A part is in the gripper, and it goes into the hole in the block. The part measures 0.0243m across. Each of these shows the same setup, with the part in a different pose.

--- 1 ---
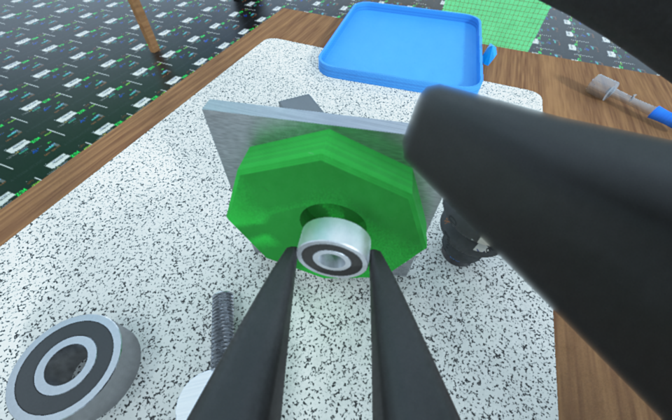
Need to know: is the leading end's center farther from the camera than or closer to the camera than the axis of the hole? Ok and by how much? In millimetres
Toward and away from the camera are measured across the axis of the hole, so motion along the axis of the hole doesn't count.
closer, 2.7 mm
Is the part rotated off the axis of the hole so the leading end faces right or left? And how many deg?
0°
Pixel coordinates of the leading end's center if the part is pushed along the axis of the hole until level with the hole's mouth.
(339, 222)

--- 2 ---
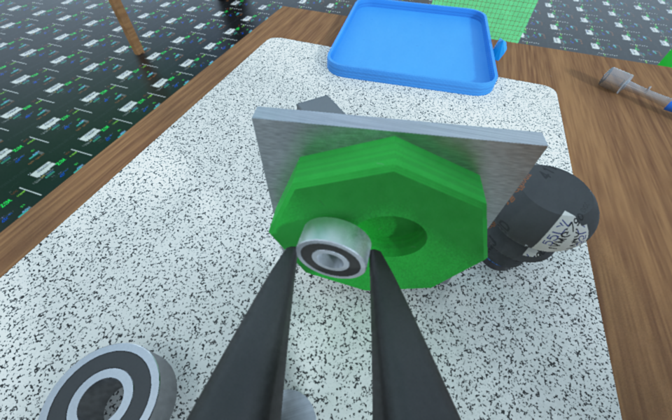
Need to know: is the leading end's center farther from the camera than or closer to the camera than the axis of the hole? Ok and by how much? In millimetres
farther, 0.7 mm
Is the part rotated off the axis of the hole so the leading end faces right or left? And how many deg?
right, 7°
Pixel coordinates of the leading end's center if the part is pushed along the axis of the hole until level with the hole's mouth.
(337, 234)

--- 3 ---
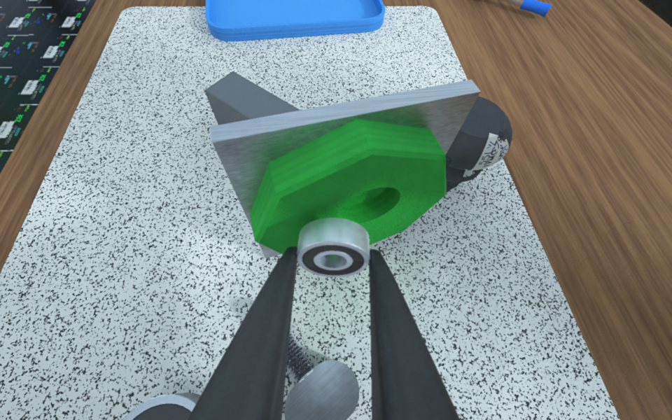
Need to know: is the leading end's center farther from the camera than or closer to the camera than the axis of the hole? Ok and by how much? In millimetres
closer, 5.2 mm
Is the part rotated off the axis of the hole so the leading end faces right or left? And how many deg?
right, 16°
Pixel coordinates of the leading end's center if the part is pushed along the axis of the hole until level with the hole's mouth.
(326, 216)

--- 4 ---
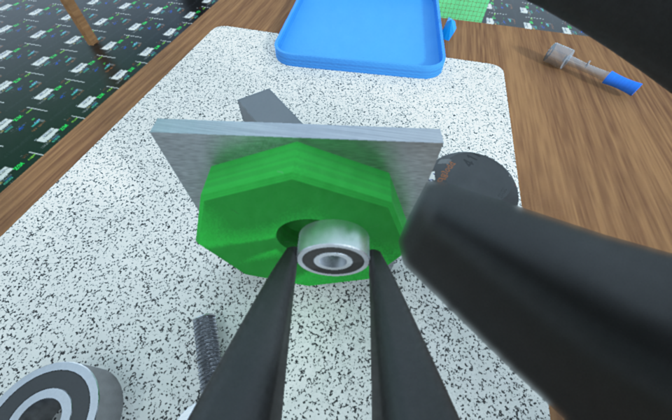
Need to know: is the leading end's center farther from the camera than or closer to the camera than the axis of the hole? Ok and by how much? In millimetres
closer, 1.5 mm
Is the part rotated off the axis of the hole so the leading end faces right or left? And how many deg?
0°
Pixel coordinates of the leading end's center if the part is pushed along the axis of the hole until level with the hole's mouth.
(334, 238)

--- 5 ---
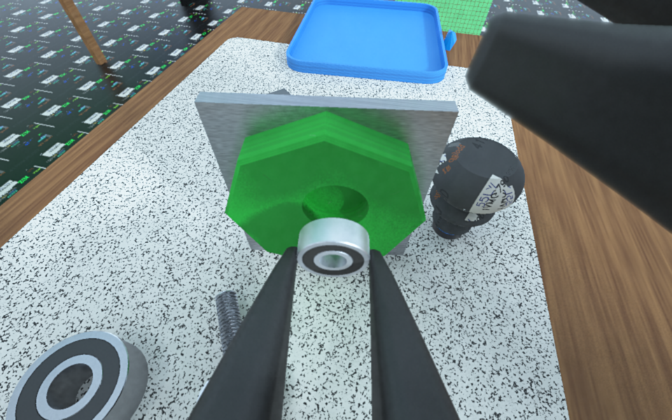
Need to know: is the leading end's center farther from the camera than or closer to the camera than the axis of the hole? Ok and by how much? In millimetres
0.0 mm
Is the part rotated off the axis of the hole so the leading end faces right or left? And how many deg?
0°
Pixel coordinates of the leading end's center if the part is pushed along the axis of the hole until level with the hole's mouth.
(335, 208)

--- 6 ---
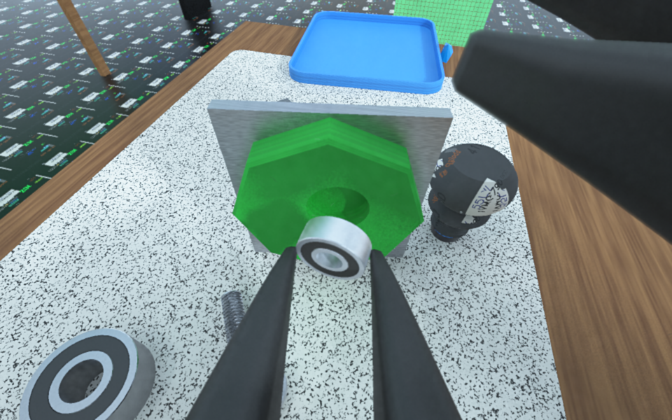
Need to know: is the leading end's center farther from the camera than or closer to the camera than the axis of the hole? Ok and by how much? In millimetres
closer, 4.3 mm
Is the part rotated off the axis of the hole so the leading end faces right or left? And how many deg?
right, 17°
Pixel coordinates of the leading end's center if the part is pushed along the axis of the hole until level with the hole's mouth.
(339, 202)

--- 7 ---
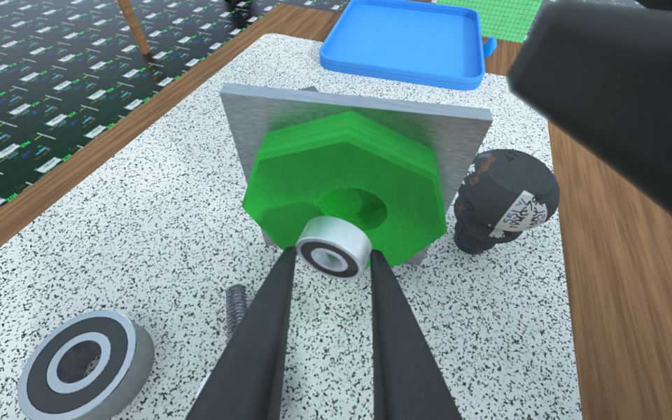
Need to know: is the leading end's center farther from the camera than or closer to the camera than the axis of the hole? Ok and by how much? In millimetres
farther, 2.5 mm
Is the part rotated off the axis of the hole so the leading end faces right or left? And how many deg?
right, 12°
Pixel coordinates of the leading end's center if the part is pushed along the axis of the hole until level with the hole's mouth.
(342, 214)

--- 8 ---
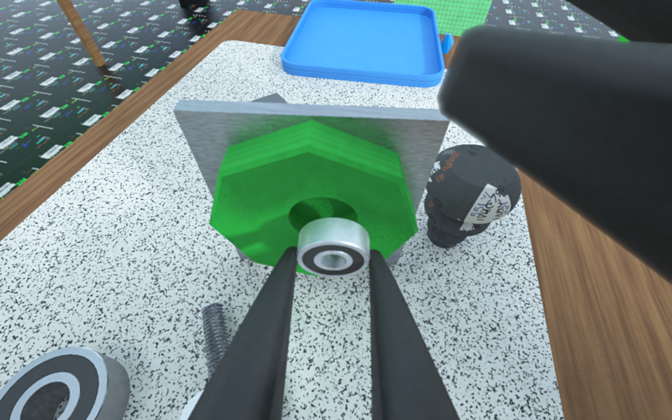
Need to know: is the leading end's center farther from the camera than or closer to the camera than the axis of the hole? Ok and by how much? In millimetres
farther, 0.8 mm
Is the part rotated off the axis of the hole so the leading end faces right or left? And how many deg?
0°
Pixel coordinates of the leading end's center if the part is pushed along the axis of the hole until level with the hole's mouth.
(334, 221)
